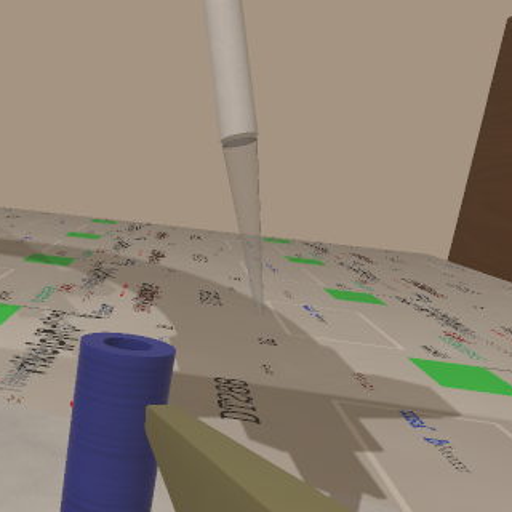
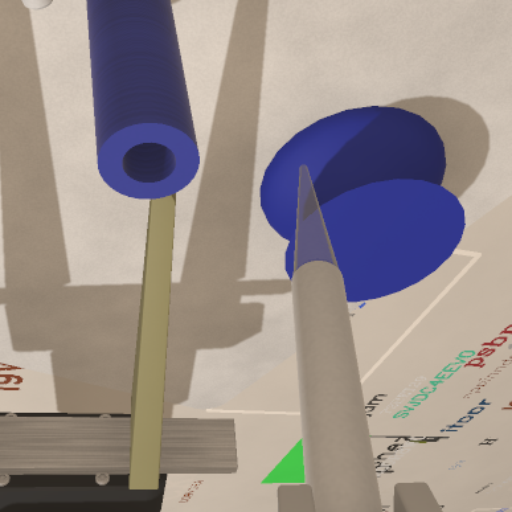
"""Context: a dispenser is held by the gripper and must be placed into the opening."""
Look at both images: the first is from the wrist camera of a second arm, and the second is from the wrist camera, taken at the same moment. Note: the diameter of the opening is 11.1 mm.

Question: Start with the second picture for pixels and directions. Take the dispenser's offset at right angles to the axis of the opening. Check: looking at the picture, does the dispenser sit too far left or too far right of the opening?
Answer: Too far right

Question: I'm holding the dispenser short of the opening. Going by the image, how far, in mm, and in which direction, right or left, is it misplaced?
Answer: 31.0 mm, right

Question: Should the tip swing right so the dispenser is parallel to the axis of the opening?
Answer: no

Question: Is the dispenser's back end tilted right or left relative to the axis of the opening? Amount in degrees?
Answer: left, 7.1°

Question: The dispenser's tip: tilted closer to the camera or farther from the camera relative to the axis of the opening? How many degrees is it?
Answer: farther, 18.4°

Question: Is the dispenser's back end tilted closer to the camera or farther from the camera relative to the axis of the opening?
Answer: closer
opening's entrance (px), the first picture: (127, 343)
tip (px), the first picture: (260, 315)
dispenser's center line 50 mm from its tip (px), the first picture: (233, 96)
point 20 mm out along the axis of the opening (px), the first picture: (140, 253)
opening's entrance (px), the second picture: (149, 163)
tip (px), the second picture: (303, 168)
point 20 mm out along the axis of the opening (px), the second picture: (158, 235)
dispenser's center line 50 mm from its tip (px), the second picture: (321, 318)
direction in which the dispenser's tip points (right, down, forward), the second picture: [-0.02, -0.62, 0.79]
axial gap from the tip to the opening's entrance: 7.8 mm
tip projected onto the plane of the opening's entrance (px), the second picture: (295, 142)
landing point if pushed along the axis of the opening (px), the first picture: (254, 348)
